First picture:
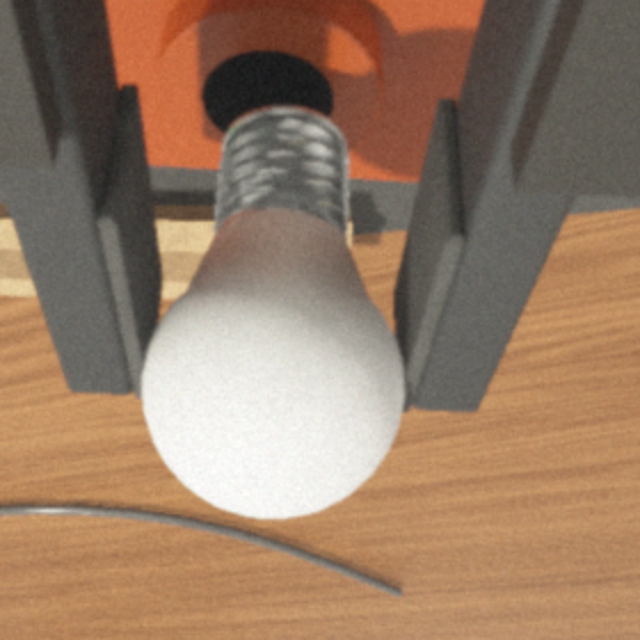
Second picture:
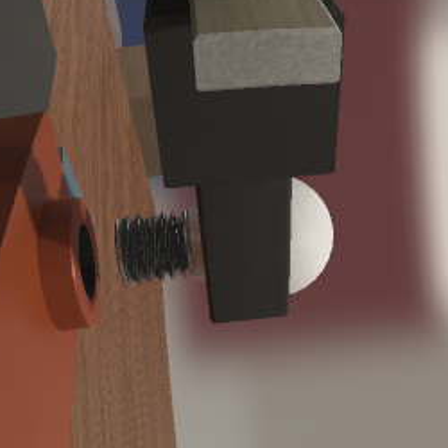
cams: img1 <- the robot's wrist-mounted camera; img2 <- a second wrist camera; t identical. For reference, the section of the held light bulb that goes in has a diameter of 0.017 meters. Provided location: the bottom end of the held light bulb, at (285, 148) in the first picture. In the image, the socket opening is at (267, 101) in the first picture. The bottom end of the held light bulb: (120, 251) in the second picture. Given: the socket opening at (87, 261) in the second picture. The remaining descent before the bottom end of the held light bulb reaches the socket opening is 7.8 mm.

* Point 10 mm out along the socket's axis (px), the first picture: (264, 157)
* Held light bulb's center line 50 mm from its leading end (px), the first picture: (267, 506)
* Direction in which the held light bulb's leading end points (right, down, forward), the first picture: [0.05, -0.87, 0.49]
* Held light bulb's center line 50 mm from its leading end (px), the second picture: (330, 230)
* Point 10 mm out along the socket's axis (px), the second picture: (129, 256)
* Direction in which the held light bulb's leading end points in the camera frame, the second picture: [-0.99, 0.11, -0.09]
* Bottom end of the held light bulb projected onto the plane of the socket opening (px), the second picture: (88, 255)
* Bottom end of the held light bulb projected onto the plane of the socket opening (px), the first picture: (287, 104)
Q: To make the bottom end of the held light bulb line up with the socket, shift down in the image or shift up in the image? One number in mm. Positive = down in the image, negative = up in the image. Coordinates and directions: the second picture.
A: 1.4
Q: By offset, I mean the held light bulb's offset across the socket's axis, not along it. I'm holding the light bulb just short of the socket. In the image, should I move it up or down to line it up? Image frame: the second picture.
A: down
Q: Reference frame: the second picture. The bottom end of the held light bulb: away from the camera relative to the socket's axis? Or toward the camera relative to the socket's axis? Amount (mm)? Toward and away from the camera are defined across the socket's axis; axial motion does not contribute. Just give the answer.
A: Away, 2.3 mm
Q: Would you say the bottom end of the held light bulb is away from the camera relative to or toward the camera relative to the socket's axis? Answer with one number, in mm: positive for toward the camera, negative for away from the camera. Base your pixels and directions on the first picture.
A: -0.4
